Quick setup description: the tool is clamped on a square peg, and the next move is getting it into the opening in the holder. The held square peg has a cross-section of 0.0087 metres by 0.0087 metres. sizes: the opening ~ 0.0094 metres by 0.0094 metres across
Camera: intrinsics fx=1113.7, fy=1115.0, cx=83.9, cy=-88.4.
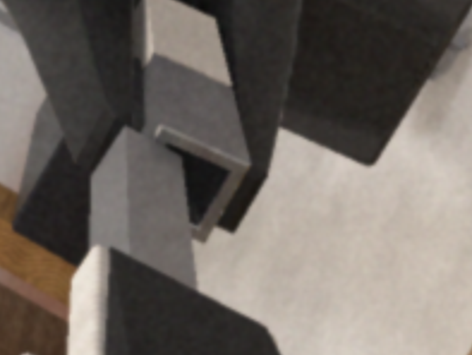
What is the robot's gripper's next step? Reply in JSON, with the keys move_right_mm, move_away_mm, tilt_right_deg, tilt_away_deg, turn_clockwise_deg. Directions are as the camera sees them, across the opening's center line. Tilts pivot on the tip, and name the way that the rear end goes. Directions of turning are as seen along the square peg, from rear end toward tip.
{"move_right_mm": 6.0, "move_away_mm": 3.8, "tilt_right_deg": 0, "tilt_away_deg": 0, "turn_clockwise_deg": -5}
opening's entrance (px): (183, 186)
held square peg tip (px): (136, 164)
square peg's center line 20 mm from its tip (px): (140, 249)
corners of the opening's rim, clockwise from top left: (167, 144), (230, 172), (198, 227), (136, 200)
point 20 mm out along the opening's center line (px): (194, 273)
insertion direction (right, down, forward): [0.02, -0.27, 0.96]
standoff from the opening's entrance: 0.2 mm
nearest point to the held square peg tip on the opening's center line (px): (183, 186)
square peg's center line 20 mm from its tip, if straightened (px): (140, 249)
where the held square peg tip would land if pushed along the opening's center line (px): (136, 164)
